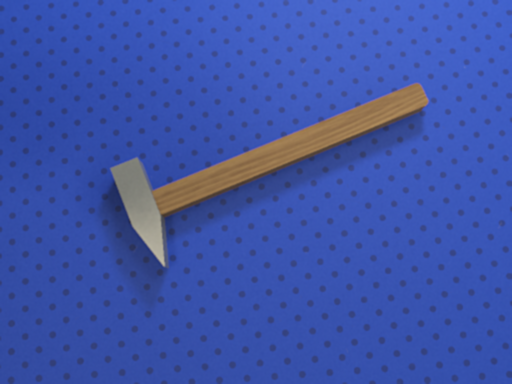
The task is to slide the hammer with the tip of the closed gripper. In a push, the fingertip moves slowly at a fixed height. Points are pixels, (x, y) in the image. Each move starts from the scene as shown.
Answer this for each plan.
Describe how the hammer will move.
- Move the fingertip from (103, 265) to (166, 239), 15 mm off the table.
It slides, and turns counterclockwise by about 25° (seen from above).
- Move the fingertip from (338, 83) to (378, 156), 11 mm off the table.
It slides, and turns clockwise by about 15° (seen from above).
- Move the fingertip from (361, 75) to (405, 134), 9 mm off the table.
It slides, and turns clockwise by about 15° (seen from above).
